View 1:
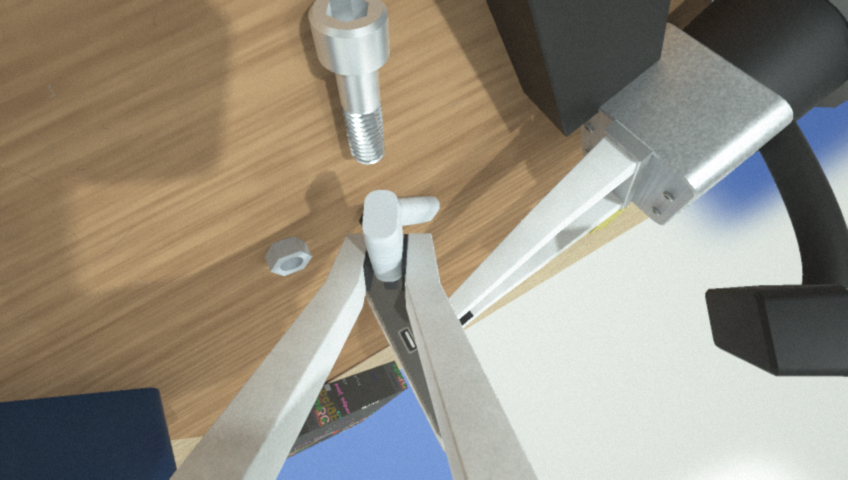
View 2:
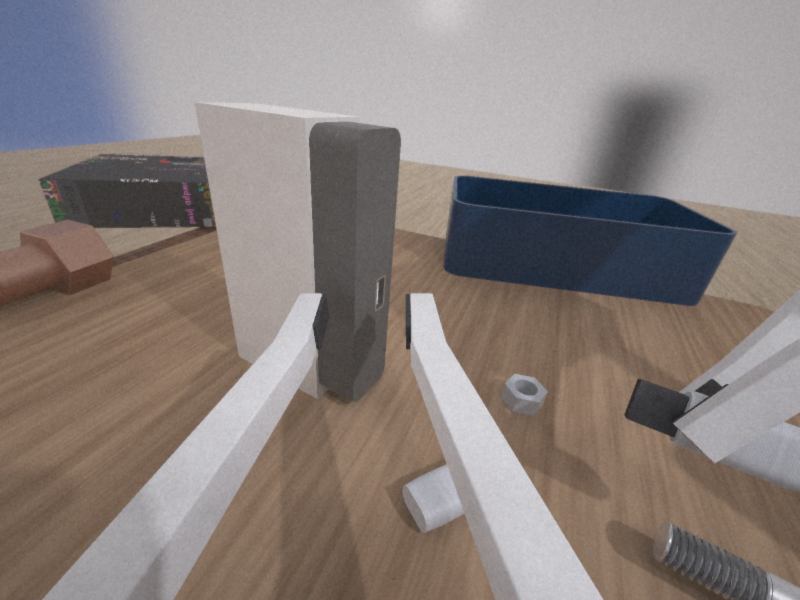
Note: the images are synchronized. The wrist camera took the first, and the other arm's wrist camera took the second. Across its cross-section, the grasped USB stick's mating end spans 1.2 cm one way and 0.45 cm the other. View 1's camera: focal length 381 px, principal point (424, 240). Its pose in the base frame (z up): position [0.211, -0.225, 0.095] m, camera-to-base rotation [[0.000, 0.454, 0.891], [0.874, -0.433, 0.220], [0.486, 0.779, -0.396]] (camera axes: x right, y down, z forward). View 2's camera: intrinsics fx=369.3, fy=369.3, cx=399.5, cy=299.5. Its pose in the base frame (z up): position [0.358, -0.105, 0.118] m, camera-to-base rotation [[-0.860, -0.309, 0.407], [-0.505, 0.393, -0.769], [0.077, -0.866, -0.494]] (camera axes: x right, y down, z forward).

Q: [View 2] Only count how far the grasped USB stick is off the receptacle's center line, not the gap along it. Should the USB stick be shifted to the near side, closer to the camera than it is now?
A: Yes
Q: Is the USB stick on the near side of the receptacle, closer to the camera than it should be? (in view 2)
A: No
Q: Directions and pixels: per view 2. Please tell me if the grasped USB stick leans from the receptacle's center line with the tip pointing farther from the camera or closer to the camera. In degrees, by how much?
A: 0 deg
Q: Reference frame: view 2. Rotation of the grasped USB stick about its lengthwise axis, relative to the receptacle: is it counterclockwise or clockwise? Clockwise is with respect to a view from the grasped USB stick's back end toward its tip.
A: Clockwise
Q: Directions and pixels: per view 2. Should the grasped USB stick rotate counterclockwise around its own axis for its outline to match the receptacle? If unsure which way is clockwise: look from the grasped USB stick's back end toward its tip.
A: Yes
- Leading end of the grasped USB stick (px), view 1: (392, 273)
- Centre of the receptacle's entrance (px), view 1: (408, 339)
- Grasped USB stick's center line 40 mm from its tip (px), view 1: (380, 215)
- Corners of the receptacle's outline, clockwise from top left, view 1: (399, 332), (407, 328), (417, 347), (409, 351)
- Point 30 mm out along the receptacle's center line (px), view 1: (406, 326)
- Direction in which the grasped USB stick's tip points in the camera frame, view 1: [0.00, 0.45, 0.89]
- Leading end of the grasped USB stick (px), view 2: (632, 398)
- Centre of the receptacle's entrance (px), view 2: (380, 293)
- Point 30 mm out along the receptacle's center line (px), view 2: (452, 319)
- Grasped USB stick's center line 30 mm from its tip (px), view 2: (761, 446)
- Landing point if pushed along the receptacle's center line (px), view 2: (379, 303)
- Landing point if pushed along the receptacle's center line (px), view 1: (404, 332)
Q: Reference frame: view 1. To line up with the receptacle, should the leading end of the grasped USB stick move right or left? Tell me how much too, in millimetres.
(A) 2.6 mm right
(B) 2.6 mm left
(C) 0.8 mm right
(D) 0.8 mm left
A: A
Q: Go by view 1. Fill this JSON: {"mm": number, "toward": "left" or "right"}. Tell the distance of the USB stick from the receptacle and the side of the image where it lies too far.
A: {"mm": 2.6, "toward": "left"}
